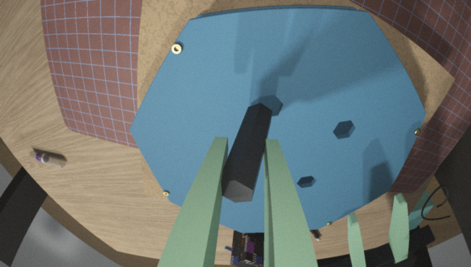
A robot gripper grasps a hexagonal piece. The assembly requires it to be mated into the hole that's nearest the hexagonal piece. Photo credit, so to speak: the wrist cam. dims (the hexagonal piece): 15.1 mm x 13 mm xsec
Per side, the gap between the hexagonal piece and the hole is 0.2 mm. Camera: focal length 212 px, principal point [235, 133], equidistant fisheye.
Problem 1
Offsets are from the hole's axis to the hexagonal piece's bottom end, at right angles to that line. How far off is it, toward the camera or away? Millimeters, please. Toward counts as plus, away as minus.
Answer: -2.8 mm
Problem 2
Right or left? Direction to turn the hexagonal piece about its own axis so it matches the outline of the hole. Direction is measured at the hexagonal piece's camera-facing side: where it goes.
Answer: Right
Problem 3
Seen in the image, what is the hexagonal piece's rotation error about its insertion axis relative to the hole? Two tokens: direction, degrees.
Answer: anticlockwise 15
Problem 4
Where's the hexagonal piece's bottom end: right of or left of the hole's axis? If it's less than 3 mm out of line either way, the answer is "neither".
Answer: Left
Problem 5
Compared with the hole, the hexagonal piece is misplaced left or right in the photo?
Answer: Left
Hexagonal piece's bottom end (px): [259, 114]
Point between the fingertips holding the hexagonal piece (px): [246, 144]
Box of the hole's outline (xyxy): [255, 94, 282, 117]
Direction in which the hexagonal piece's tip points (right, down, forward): [0.26, -0.63, 0.73]
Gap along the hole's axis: 0.0032 m
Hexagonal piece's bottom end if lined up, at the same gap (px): [269, 109]
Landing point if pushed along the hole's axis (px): [259, 111]
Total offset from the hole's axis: 0.0061 m
